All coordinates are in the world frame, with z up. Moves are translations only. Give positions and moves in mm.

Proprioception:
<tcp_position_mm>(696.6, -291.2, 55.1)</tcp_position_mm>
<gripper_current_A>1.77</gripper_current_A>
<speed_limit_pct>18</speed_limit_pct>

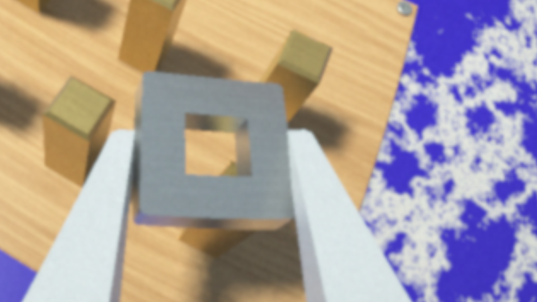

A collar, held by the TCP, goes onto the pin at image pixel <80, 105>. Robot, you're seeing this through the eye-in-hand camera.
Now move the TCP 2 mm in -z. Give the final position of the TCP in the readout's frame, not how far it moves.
(696.6, -291.2, 53.1)
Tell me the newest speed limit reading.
18%
